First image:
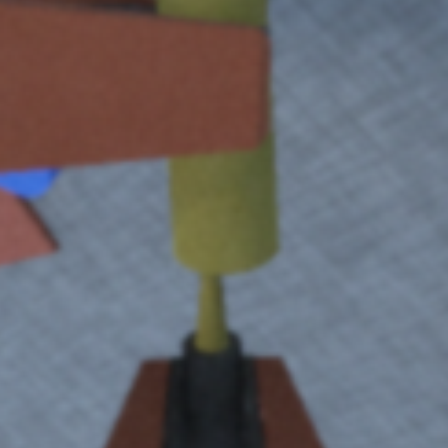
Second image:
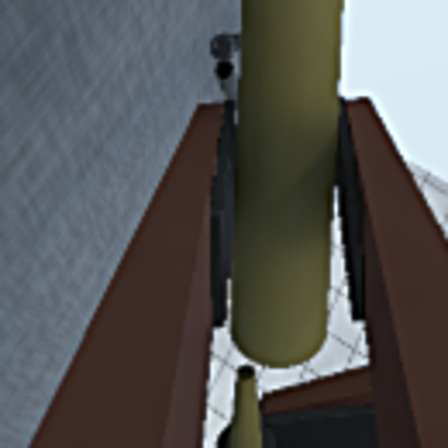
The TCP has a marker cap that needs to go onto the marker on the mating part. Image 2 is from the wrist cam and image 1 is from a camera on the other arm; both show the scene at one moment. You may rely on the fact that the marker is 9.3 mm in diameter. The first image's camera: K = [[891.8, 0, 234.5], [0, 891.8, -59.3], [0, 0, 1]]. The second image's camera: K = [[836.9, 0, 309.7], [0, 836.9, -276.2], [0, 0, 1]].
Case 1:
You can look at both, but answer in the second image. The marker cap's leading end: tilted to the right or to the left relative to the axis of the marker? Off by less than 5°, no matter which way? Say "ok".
ok
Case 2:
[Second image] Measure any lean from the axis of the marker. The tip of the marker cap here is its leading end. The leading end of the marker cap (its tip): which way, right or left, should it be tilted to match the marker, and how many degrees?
Right, 2°
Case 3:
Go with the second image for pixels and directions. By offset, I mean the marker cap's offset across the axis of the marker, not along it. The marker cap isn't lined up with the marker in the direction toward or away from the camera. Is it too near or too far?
Too far
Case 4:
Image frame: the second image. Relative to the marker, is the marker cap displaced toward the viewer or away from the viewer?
Away from the viewer
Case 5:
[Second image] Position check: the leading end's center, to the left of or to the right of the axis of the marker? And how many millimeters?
Right, 4.6 mm
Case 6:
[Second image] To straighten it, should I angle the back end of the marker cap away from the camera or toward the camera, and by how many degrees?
Away from the camera, 3 degrees
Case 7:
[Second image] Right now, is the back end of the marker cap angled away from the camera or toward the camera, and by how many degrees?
Toward the camera, 3 degrees
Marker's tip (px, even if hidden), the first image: (211, 268)
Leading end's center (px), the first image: (226, 250)
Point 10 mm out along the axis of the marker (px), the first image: (210, 198)
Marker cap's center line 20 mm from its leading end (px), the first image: (218, 103)
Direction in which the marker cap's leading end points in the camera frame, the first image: [0.05, 0.99, 0.12]
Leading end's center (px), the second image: (278, 328)
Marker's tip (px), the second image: (245, 372)
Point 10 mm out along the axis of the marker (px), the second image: (246, 303)
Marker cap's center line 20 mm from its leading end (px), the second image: (284, 196)
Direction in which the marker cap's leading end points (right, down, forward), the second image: [-0.04, 0.99, 0.09]
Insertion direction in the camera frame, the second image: [-0.01, 1.00, 0.05]
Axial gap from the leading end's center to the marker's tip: 4.7 mm
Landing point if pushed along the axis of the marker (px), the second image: (278, 359)
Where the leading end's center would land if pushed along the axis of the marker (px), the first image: (227, 284)
